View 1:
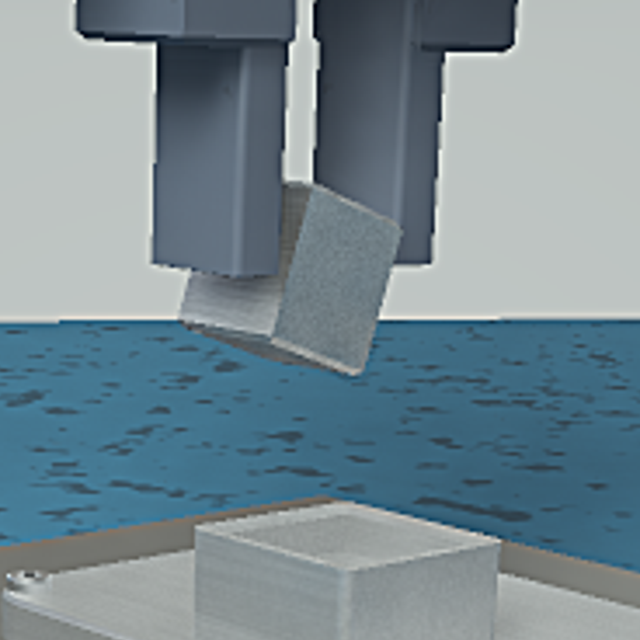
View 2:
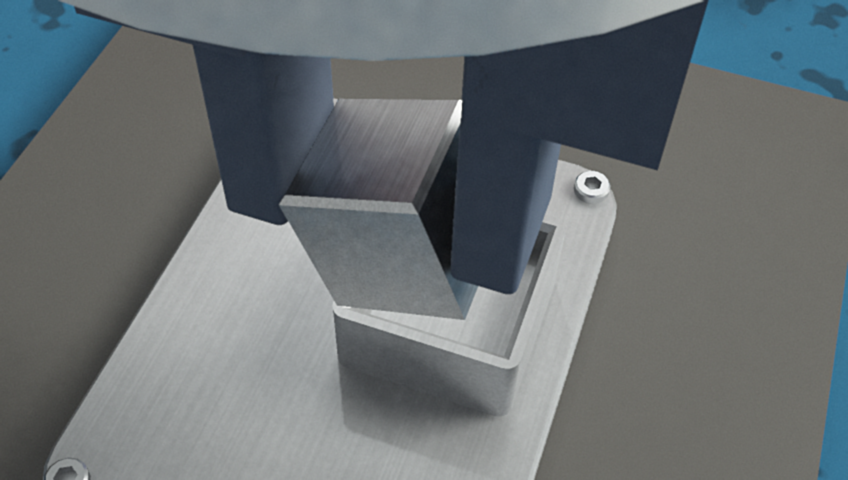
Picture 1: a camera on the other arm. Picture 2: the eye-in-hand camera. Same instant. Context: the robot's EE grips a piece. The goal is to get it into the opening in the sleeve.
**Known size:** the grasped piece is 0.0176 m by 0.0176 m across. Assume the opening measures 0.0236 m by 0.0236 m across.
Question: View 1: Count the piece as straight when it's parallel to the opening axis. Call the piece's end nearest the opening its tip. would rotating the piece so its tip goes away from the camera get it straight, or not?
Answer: yes

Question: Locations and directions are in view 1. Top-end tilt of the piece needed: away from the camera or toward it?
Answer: The top end needs tilting 14.0° toward the camera.

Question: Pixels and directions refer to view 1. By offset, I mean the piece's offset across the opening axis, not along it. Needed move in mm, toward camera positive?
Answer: 10.3 mm

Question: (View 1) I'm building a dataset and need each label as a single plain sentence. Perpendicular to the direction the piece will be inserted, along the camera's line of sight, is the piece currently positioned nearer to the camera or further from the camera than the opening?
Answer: It is positioned further from the camera.

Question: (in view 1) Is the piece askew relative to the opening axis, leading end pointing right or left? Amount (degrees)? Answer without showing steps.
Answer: left, 12.9°

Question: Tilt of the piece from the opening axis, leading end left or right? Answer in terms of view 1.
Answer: left

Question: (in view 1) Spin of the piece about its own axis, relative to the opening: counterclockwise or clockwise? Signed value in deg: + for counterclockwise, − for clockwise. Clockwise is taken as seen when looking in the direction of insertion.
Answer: 0.0
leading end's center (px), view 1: (268, 351)
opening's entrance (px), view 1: (347, 533)
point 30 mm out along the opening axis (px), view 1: (360, 295)
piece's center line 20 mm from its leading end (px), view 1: (310, 200)
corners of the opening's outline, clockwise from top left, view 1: (216, 528), (346, 506), (479, 539), (349, 564)
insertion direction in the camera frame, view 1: [-0.04, 0.95, 0.30]
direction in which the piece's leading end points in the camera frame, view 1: [-0.27, 0.96, 0.07]
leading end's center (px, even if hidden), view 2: (425, 261)
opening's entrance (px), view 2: (452, 265)
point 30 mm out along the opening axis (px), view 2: (461, 130)
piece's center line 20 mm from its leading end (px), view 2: (373, 149)
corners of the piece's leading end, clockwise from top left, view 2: (391, 211), (502, 218), (462, 318), (347, 305)
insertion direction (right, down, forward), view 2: [-0.02, 0.60, 0.80]
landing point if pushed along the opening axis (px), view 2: (422, 347)
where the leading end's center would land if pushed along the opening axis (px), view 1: (262, 513)

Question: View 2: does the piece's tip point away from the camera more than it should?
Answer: no

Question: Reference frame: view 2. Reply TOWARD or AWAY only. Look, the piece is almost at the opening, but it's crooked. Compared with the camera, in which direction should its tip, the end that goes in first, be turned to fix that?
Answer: AWAY

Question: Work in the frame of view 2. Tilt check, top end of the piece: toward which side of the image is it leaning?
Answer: Left

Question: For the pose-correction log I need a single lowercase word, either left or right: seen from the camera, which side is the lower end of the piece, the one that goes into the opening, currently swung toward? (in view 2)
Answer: right
